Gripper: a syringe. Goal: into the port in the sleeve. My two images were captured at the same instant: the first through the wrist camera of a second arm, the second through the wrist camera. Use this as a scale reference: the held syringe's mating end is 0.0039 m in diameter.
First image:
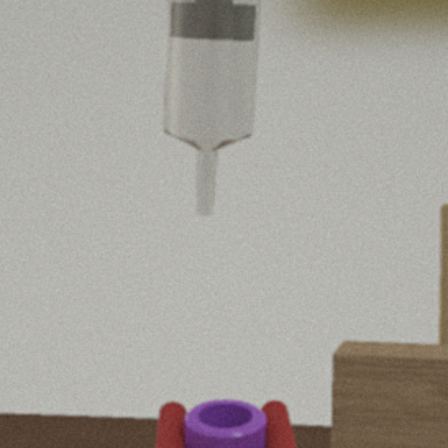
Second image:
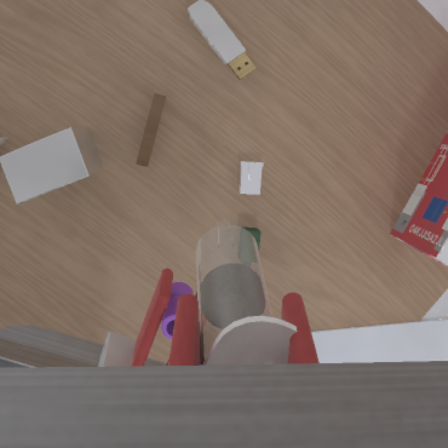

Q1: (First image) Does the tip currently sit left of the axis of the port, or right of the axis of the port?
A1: left

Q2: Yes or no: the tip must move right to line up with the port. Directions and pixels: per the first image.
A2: yes

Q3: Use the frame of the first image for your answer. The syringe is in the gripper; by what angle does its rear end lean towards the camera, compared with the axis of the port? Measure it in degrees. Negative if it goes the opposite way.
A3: +4

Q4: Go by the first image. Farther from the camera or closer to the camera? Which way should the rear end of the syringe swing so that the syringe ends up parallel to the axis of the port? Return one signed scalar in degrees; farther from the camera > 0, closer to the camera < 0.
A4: +4

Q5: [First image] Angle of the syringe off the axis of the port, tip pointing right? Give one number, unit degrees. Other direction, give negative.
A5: -3

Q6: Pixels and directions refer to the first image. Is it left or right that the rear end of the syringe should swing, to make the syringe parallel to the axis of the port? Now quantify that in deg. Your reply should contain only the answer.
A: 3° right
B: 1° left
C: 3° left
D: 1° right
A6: C

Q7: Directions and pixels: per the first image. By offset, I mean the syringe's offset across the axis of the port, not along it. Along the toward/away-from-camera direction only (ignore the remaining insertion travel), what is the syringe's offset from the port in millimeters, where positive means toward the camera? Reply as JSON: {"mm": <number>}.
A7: {"mm": -46.9}

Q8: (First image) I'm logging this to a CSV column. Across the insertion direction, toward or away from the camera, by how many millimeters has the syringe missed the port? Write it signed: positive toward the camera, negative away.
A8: -46.9
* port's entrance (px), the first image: [225, 415]
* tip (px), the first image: [204, 213]
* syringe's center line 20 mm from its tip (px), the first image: [209, 102]
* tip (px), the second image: [223, 223]
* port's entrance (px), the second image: [176, 328]
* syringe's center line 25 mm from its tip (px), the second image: [229, 274]
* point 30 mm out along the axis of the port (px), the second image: [173, 386]
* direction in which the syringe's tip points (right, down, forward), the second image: [-0.05, -0.65, 0.76]
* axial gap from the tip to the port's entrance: 16.1 mm
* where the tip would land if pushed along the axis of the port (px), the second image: [221, 201]
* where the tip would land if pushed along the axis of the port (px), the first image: [205, 299]

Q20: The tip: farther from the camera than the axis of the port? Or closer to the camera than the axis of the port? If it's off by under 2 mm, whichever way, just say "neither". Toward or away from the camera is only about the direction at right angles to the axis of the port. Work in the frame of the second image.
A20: closer
